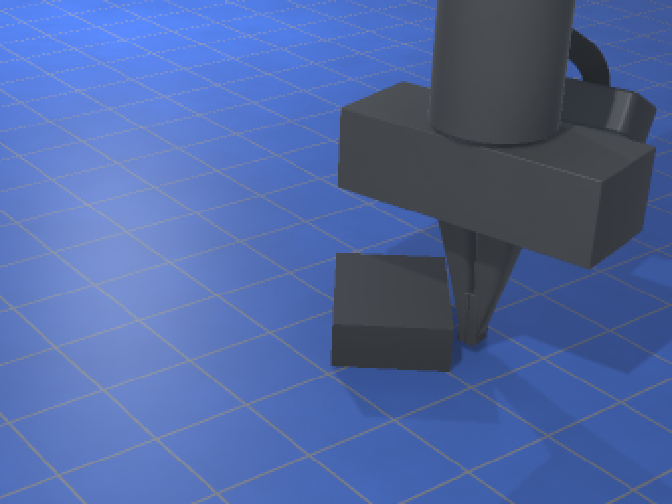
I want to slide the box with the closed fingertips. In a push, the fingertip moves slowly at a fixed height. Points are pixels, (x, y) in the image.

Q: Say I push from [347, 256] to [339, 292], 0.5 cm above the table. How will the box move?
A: It slides, and turns counterclockwise by about 15° (seen from above).
